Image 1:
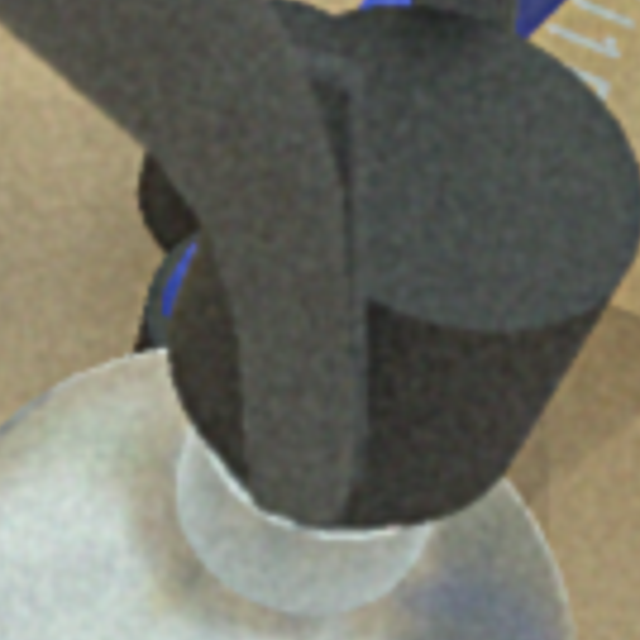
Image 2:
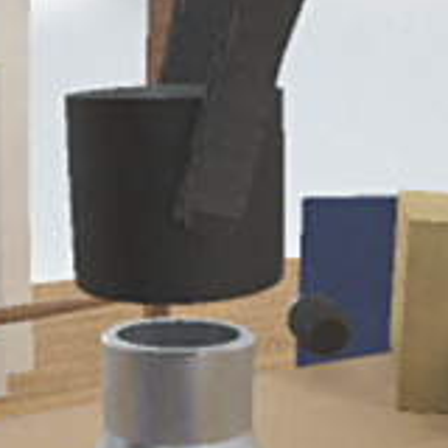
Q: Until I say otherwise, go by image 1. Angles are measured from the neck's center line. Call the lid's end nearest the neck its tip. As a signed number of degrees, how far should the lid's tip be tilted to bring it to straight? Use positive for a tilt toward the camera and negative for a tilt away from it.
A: -3°
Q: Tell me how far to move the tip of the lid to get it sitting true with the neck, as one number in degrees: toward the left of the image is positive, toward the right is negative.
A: -3°
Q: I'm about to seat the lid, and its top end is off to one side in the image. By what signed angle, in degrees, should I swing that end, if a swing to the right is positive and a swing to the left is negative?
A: -3°
